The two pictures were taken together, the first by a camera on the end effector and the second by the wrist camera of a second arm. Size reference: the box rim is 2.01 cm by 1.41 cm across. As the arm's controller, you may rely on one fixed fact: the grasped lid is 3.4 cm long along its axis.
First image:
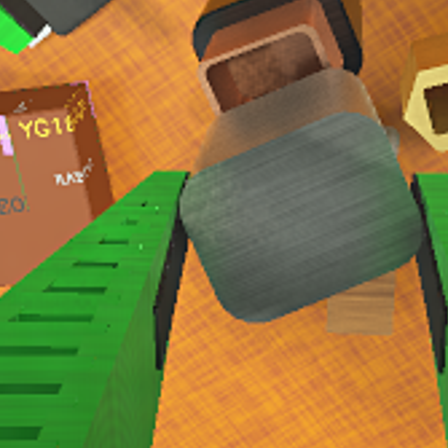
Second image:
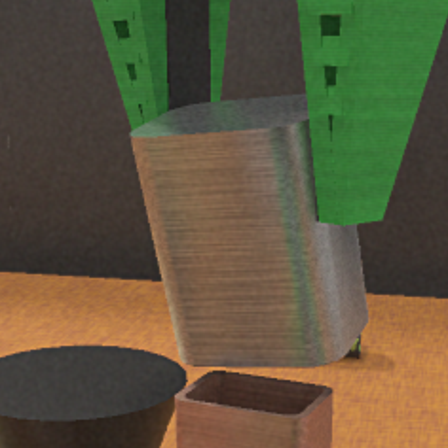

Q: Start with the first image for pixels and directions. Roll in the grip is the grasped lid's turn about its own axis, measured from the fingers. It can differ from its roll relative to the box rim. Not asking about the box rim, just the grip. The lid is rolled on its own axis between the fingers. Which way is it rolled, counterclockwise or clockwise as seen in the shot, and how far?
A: Counterclockwise, 23.7°
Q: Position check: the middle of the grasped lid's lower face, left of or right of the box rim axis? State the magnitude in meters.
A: Right, 0.006 m
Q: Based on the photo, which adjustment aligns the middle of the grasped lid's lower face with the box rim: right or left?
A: Left
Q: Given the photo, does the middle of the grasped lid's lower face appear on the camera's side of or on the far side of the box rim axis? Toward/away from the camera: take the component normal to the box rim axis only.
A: Far side
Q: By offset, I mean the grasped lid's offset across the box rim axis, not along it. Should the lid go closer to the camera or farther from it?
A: Closer
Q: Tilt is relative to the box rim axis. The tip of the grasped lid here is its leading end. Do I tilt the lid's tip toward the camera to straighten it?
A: Yes.
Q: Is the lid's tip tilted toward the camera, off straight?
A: No.
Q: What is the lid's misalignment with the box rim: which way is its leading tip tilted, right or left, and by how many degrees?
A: Left, 1.6 degrees
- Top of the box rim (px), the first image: (269, 83)
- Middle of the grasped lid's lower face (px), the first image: (299, 151)
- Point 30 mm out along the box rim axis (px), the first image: (249, 167)
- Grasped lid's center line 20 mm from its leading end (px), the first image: (300, 187)
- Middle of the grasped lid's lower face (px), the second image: (275, 338)
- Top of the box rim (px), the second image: (255, 393)
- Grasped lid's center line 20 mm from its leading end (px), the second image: (252, 210)
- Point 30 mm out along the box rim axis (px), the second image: (256, 182)
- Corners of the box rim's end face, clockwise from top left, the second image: (169, 398), (212, 368), (337, 387), (303, 420)
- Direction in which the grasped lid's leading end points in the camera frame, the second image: [0.14, 0.88, 0.45]
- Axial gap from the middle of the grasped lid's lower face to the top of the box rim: 0.005 m
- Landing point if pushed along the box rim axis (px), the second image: (274, 370)
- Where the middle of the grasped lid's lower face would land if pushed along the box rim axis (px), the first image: (300, 137)
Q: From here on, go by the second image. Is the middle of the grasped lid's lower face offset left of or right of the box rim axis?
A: Right
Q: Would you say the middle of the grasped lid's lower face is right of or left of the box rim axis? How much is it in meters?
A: Right, 0.003 m
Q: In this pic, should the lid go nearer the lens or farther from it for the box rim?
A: Nearer
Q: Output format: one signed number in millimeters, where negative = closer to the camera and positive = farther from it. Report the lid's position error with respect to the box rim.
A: 10
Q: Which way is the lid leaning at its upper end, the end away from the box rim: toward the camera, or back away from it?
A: Toward the camera
